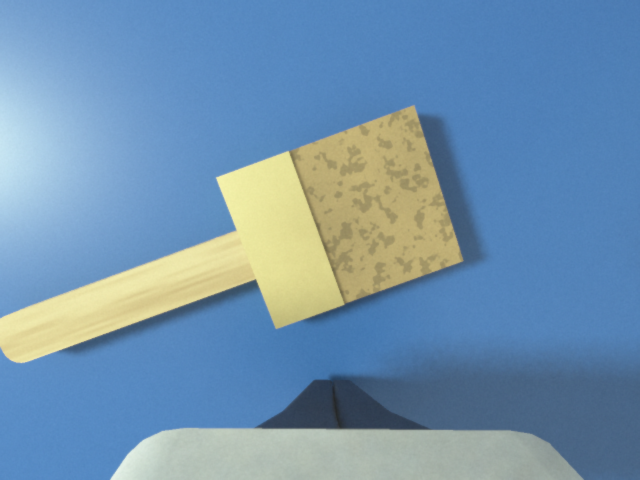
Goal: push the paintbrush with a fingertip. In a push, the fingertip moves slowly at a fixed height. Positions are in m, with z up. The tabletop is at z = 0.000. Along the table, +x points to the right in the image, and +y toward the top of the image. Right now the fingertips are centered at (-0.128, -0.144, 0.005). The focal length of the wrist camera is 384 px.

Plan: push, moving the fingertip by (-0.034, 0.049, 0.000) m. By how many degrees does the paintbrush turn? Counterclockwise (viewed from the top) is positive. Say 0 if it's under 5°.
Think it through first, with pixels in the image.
The push goes from (331, 399) to (240, 275).
In the image, it goes mostly up.
The center of mass is at (267, 245).
The push's line passes left of the center of mass.
Pushing up, left of the center of mass, turns it clockwise.
Answer: -22

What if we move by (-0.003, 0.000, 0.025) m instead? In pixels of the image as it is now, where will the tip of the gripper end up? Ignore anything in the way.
(327, 440)

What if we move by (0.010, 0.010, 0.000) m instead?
(357, 375)

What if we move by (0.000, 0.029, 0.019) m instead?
(334, 349)

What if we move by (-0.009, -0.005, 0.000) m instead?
(308, 412)
